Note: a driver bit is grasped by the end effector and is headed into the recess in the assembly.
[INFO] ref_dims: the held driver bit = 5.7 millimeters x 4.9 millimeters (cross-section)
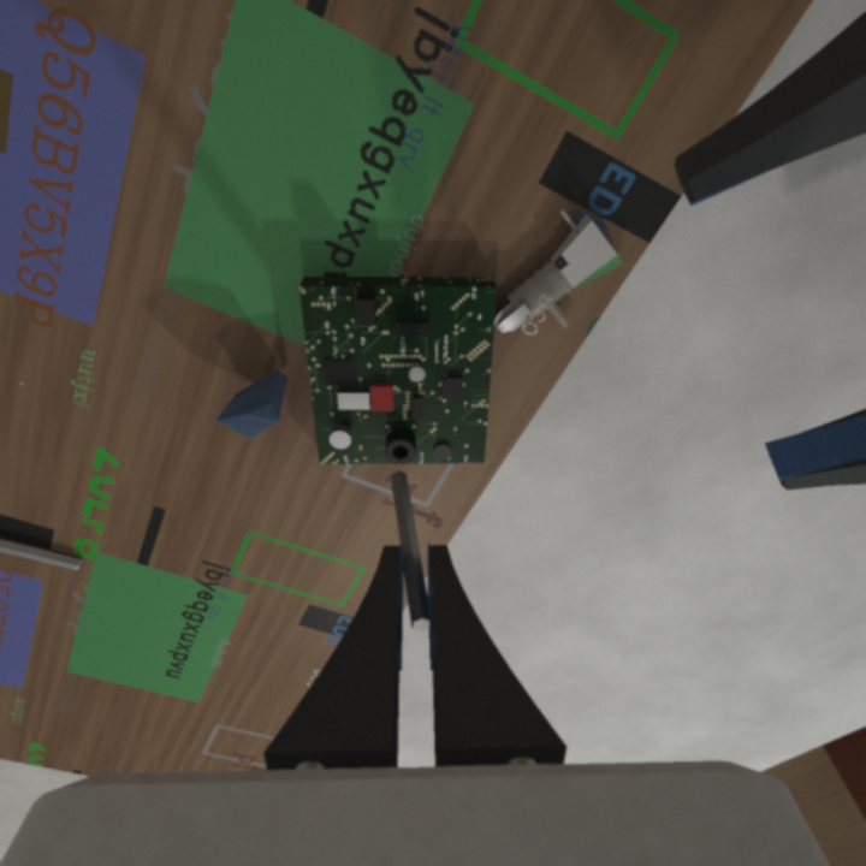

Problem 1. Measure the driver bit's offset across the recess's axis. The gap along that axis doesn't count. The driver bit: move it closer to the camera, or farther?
Closer
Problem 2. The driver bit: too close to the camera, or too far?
Too far
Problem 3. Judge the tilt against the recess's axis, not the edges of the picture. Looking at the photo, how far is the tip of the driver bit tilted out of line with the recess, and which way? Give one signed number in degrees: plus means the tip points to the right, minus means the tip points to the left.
-7°
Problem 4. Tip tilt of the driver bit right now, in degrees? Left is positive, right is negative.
+7°
